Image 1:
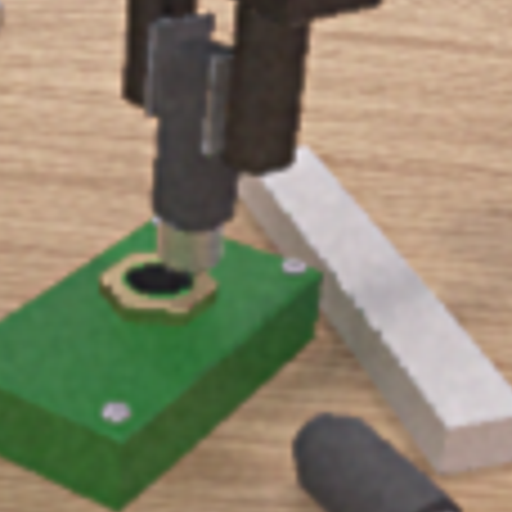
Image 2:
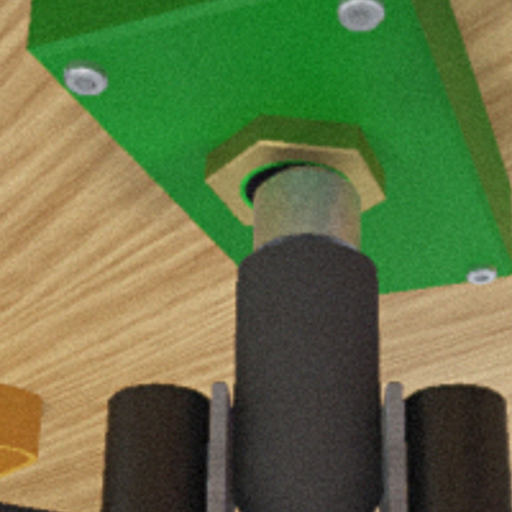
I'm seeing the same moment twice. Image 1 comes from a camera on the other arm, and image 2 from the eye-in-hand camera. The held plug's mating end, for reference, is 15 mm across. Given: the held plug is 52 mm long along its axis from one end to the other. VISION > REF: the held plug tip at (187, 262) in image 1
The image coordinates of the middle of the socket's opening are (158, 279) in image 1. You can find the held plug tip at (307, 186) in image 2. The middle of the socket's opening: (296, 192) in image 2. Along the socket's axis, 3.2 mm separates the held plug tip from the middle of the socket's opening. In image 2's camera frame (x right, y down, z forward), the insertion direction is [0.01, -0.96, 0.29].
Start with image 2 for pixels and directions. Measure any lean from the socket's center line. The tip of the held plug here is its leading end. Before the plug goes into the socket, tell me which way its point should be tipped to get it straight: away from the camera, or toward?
Toward
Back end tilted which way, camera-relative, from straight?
Toward the camera.
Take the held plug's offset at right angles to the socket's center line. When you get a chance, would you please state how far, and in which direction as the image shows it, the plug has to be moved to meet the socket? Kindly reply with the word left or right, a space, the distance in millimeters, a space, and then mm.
left 1.6 mm
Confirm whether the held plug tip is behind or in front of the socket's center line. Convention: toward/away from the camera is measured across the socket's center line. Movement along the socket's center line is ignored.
in front
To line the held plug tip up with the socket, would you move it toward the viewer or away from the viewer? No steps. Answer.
away
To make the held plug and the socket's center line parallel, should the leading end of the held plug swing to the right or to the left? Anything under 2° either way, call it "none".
none
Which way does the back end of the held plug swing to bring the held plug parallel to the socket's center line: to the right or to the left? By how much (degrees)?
left, 1°
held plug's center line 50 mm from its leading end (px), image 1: (206, 59)
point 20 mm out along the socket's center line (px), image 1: (162, 201)
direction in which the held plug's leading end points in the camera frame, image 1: [-0.02, 0.90, 0.44]
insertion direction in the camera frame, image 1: [0.02, 0.90, 0.44]
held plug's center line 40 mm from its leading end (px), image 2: (307, 456)
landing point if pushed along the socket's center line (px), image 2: (307, 167)
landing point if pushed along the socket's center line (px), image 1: (186, 274)
